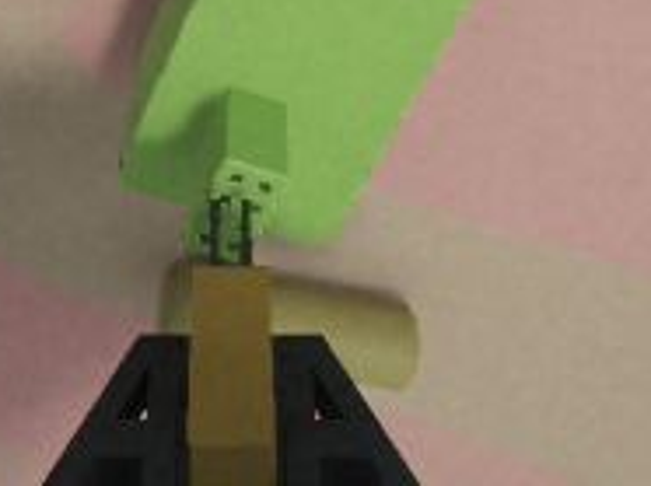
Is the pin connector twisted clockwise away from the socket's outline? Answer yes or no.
No

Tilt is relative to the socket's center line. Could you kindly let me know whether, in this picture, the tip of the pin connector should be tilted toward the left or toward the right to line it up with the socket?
The tip should be tilted toward the right.

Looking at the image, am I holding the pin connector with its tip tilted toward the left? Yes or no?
Yes

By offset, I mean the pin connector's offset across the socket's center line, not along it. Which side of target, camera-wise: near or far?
Far.

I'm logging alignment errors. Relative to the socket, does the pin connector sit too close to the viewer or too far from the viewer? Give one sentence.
It sits too far from the viewer.

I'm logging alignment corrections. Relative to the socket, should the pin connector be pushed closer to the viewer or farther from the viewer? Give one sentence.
It should be pushed closer to the viewer.

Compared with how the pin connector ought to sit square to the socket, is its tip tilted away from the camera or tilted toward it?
Toward it
